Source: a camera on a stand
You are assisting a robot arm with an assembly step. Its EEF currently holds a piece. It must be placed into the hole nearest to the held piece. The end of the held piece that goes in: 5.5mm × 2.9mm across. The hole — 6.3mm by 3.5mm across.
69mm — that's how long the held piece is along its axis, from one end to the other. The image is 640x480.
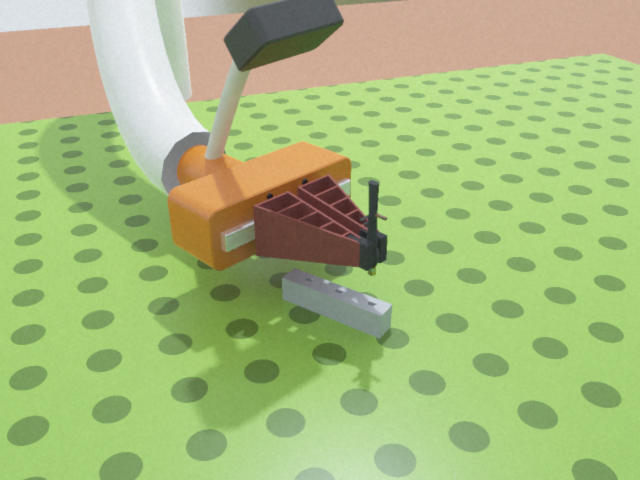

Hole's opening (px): (371, 303)
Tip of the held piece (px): (371, 274)
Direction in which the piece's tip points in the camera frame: [0.03, 0.85, 0.53]
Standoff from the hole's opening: 23 mm
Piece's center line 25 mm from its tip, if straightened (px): (373, 241)
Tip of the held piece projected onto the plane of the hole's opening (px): (369, 303)
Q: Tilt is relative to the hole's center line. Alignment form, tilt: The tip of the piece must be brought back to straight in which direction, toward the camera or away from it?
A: The tip must be brought back 2° toward the camera.
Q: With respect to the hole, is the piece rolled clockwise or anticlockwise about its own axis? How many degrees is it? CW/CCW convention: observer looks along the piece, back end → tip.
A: Can't tell exactly from this view: somewhere between 37° clockwise and 13° anticlockwise. I'd look again from closer, or from another side.
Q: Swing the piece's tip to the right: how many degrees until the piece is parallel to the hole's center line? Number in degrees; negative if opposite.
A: -1
